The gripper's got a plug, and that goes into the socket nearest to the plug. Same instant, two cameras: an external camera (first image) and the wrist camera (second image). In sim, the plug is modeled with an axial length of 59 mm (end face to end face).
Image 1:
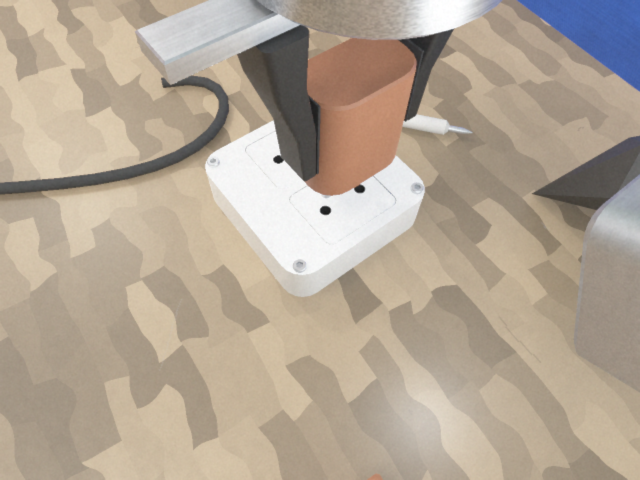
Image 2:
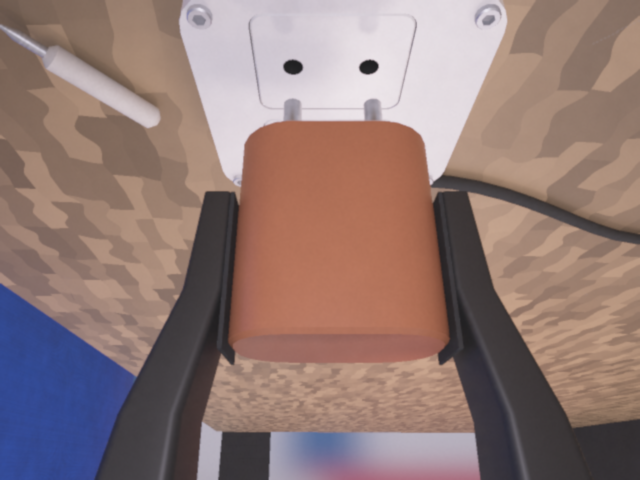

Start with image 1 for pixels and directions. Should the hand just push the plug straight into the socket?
Yes. It's lined up and straight, so guide it straight in.
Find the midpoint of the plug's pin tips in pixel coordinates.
(344, 183)
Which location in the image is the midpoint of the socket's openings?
(342, 199)
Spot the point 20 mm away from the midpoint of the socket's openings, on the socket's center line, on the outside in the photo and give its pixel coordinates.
(345, 170)
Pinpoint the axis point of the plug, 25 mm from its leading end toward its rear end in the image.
(348, 142)
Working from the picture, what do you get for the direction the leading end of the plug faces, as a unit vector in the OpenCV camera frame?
[-0.02, 0.51, 0.86]
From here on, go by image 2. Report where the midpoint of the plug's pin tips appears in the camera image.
(332, 103)
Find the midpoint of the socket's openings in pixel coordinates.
(331, 67)
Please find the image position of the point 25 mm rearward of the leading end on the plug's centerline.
(334, 192)
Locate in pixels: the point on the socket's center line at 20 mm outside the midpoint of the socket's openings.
(332, 130)
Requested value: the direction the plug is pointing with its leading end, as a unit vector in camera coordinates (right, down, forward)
[0.00, -0.90, 0.44]
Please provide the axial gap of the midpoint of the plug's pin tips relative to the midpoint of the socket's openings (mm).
12
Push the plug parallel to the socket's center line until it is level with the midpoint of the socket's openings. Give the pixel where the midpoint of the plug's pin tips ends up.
(331, 66)
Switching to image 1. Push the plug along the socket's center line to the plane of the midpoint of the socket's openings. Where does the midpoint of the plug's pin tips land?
(342, 199)
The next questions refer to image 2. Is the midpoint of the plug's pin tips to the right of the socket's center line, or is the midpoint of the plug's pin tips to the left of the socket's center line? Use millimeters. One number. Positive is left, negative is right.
0
